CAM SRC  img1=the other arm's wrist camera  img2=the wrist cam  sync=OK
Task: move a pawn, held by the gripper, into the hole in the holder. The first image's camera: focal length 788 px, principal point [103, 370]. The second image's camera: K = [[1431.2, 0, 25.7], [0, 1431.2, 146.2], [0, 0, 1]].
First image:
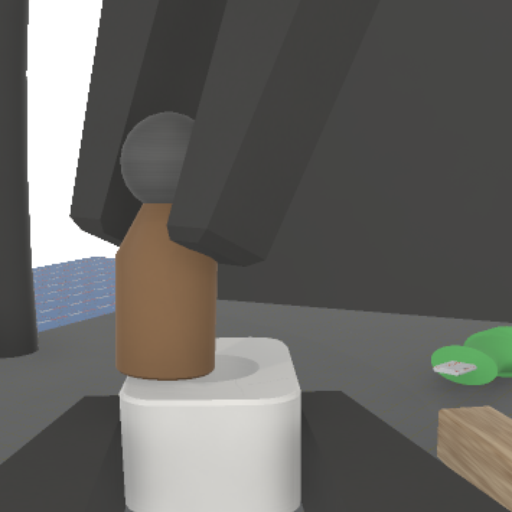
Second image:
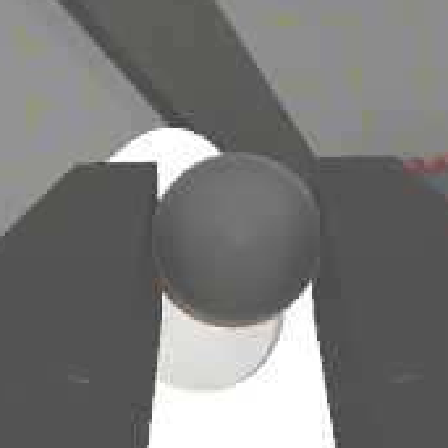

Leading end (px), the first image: [164, 369]
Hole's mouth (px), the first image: [204, 367]
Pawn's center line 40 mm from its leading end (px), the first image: [167, 126]
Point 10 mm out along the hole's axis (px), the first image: [202, 311]
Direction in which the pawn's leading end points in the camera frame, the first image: [0.01, 0.97, 0.23]
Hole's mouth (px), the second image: [199, 307]
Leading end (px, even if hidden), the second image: [226, 249]
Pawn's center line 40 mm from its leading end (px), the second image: [238, 234]
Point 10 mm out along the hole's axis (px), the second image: [201, 302]
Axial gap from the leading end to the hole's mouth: 1 mm
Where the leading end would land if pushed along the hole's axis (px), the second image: [226, 249]
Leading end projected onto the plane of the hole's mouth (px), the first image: [165, 372]
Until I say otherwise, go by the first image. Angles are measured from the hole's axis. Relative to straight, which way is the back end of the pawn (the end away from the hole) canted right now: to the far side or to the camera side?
Far side
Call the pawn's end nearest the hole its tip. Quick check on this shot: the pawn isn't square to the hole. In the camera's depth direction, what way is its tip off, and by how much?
Toward the camera, 2°
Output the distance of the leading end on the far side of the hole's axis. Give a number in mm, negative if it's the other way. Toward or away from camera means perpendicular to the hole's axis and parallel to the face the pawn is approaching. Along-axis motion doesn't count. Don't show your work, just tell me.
-3
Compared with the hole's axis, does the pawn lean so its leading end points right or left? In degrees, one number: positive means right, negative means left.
-3
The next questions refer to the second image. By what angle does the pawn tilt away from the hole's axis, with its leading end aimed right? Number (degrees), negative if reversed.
1
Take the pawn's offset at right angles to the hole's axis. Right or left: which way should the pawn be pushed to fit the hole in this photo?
It should be pushed to the left.
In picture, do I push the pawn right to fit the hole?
No
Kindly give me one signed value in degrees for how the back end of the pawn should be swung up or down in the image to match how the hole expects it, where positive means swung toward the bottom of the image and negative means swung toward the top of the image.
-3°
